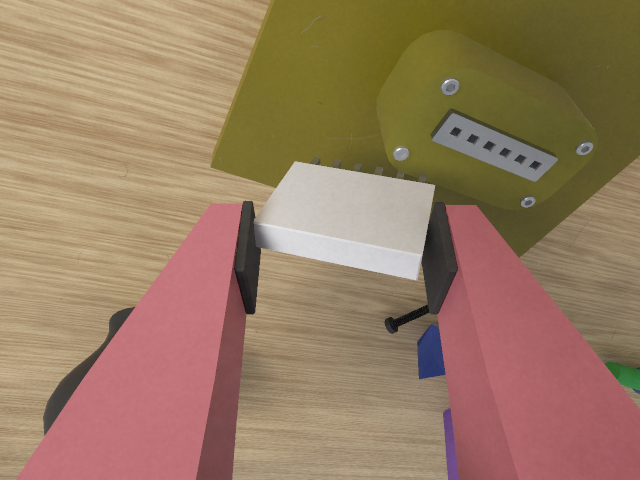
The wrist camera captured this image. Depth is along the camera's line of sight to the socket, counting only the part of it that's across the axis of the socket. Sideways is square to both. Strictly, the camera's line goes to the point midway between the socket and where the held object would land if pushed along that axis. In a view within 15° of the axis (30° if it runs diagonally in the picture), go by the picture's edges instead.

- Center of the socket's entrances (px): [497, 149]
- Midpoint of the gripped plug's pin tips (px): [369, 168]
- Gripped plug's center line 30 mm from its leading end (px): [336, 243]
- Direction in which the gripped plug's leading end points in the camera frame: [0.27, -0.57, 0.78]
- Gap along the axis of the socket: 5.6 mm
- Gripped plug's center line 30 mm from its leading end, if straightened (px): [387, 268]

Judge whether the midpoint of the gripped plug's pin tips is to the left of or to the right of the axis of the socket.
Left

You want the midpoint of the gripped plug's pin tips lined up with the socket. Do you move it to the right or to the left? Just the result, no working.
Right

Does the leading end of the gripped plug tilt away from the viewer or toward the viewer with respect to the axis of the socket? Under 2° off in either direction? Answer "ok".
Away

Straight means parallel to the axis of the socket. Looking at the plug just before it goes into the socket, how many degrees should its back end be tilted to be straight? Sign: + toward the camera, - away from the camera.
-17°

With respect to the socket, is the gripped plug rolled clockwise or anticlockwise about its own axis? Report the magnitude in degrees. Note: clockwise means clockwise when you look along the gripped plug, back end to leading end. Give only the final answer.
Anticlockwise, 25°

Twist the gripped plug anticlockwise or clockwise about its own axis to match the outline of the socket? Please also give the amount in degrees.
Clockwise, 25°

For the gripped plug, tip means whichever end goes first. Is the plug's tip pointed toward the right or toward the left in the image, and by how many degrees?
Toward the right, 13°

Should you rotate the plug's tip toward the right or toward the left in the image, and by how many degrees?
Toward the left, 13°

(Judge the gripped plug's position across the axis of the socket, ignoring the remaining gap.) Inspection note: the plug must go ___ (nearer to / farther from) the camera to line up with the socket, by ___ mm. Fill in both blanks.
Farther from, 13.2 mm
